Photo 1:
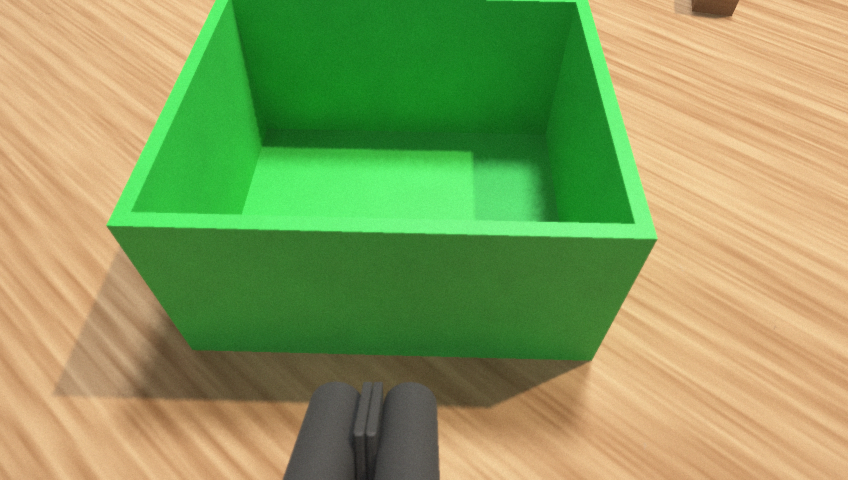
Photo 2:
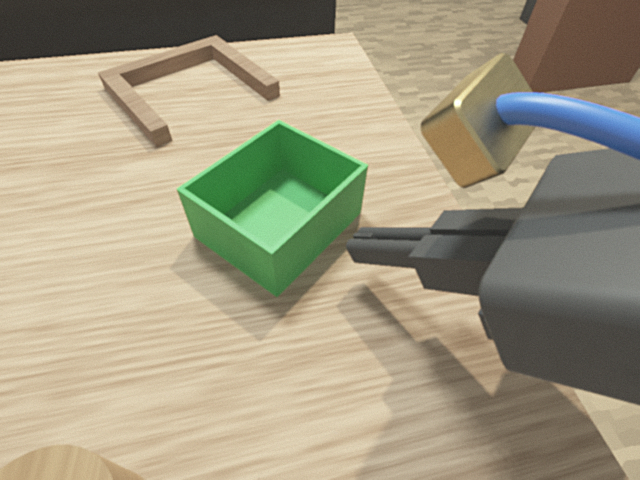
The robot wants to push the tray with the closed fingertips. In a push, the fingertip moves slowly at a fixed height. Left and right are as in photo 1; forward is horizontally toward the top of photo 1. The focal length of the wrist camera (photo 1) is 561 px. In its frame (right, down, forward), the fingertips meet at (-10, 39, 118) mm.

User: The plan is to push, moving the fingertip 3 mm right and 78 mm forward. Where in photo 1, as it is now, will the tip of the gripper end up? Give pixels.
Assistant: (397, 163)

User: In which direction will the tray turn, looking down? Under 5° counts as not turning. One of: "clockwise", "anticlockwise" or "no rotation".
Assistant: no rotation

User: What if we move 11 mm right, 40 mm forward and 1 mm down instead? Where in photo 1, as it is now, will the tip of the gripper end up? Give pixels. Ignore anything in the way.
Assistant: (424, 271)

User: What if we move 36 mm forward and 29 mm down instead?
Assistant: (387, 337)

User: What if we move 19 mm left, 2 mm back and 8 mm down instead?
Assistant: (290, 449)

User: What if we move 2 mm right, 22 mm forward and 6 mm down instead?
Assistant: (389, 343)
